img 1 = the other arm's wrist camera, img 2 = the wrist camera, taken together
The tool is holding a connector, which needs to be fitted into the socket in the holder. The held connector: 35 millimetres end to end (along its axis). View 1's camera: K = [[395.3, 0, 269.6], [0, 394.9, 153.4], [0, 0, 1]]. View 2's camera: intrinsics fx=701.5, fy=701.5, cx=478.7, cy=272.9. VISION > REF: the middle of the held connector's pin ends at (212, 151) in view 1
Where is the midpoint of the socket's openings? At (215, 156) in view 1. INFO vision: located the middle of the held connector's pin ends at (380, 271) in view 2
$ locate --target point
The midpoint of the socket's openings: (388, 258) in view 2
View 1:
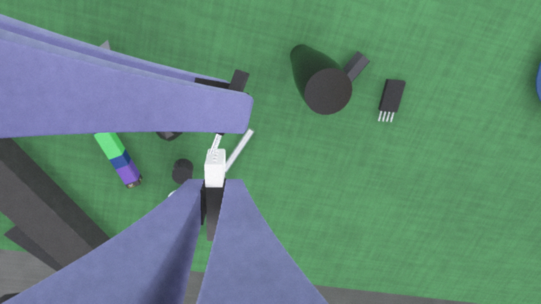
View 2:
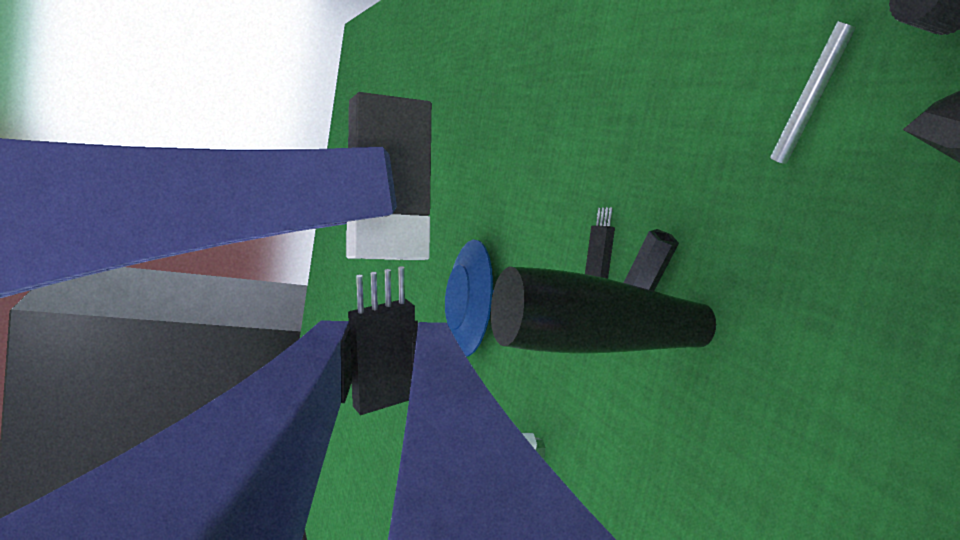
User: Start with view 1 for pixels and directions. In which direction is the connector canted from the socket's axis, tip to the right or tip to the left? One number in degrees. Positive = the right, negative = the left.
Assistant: -21
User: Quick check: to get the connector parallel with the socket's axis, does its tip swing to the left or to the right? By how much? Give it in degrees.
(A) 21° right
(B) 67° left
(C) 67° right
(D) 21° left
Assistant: A
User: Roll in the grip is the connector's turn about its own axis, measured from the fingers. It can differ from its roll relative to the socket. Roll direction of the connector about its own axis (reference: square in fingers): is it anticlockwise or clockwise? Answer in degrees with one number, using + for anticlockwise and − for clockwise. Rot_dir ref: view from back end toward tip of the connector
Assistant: -30
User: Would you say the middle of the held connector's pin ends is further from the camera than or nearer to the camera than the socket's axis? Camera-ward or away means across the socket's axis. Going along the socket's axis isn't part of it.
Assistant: Nearer
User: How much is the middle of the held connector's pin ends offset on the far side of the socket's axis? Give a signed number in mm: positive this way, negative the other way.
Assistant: -1.9
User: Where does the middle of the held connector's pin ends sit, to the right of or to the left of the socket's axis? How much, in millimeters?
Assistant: Left, 1.0 mm
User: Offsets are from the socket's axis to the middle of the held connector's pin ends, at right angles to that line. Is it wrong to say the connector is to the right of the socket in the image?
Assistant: Yes
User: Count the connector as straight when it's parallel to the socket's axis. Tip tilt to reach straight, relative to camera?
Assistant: 8° away from the camera.
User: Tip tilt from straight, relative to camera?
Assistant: 8° toward the camera.
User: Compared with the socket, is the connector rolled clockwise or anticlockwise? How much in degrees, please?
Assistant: Clockwise, 8°
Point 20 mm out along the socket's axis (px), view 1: (214, 110)
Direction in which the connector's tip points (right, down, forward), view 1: [-0.37, 0.91, 0.19]
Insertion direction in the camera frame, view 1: [-0.03, 0.92, 0.38]
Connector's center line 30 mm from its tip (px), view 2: (384, 385)
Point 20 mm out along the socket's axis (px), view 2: (386, 345)
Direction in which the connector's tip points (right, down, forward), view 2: [0.02, -0.93, -0.37]
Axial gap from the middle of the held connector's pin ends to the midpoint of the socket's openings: 3.0 mm
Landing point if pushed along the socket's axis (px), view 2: (380, 258)
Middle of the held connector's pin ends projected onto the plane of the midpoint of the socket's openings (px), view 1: (213, 158)
